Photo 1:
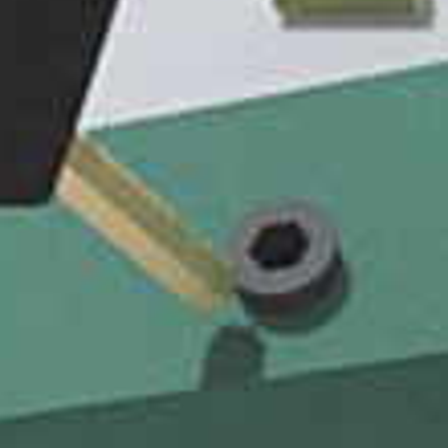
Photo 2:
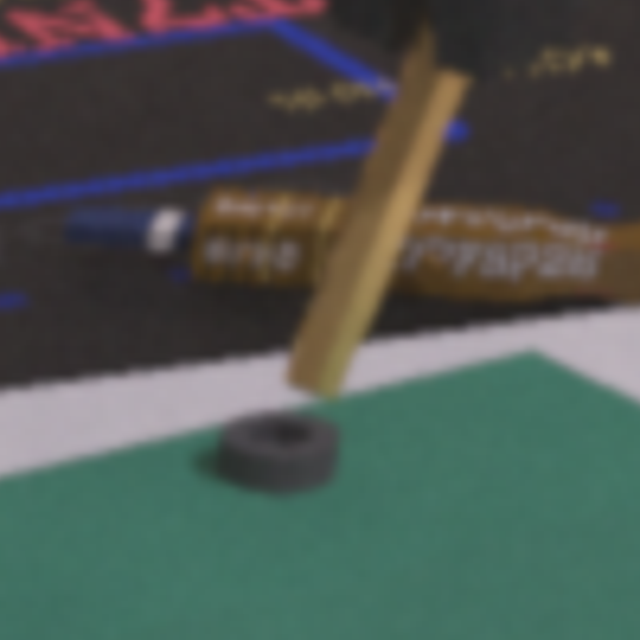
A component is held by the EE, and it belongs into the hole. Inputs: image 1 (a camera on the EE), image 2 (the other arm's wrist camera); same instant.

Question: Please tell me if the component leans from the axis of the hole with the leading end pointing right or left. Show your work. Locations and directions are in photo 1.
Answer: Leading end at (215, 288)
10 mm back along its center line: (140, 224)
If it were straight, that would be at (187, 203)
The difference has a component of 51.2 px left
At about 13.88 px/mm, that's 51.2 / 13.88 = 3.7 mm
Its back end leans asin(3.7 / 10) = 22° that way, so its leading end points right
Answer: right
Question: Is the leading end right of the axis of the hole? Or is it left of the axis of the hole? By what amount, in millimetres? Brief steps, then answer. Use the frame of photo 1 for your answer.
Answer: Leading end at (215, 288), hole at (279, 246)
Gap along the axis ≈ 0.9 mm
Pushed straight in, it lands at (217, 295)
Its miss has a component of 73.6 px left
Scale that way ≈ 13.05 px/mm
Offset = 73.6 / 13.05 = 5.6 mm
Answer: left, 5.6 mm
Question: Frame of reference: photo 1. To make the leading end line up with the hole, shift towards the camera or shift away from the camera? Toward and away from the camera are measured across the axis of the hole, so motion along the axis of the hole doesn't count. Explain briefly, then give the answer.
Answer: Photo 1: leading end at (215, 288), hole at (279, 246)
Photo 2: leading end at (308, 392), hole at (280, 433)
Let g be the gap along the axis, d the offset away from photo 1's camera, and s the offset to the right in photo 1
s ≈ -5.6 mm
In photo 1 it looks -1.5 mm out along the axis: 0.63 g + 0.77 d + 0.02 s = -1.5
In photo 2 it looks 3.1 mm out along the axis: 0.92 g - 0.25 d - 0.29 s = 3.1
Solving: g = 0.9 mm, d = -2.5 mm
Answer: away
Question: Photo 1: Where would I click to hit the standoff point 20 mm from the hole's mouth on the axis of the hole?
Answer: (229, 59)
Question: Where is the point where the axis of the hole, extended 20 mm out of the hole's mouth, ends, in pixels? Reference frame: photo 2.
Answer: (311, 166)
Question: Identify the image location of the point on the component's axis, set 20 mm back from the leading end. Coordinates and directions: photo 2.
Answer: (414, 125)
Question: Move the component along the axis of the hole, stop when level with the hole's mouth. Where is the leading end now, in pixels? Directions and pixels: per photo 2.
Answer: (307, 403)
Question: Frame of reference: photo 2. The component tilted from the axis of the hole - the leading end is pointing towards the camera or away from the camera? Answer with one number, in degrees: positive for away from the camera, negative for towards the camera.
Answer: -16
